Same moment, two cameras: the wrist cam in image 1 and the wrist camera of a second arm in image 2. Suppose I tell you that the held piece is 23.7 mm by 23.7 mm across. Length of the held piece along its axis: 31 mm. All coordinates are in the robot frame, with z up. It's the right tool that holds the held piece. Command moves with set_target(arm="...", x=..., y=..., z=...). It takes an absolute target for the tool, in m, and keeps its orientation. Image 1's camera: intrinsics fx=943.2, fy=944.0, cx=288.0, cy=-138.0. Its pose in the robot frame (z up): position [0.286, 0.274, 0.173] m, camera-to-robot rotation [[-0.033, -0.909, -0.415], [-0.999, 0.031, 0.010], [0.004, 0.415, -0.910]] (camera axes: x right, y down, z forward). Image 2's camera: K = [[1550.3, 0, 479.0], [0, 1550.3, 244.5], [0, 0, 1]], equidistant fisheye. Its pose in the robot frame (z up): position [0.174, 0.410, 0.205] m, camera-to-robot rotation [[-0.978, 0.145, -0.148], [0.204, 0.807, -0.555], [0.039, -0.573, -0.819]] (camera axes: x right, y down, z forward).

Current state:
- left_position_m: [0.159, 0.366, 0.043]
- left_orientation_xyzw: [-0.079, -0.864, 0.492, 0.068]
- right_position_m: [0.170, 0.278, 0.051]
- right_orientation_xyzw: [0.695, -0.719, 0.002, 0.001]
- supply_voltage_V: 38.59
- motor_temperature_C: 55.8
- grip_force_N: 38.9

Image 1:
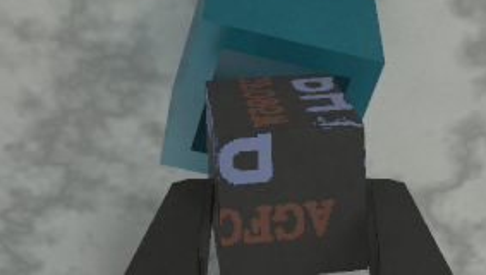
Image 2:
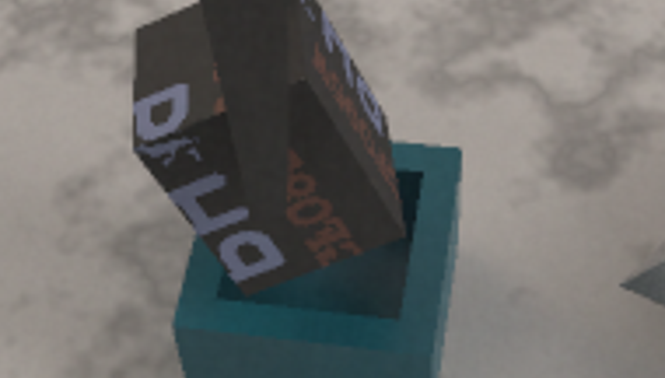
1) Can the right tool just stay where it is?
set_target(arm="right", x=0.170, y=0.278, z=0.051)
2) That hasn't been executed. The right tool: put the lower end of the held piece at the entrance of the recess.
set_target(arm="right", x=0.170, y=0.278, z=0.044)
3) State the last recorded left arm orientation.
[-0.079, -0.864, 0.492, 0.068]
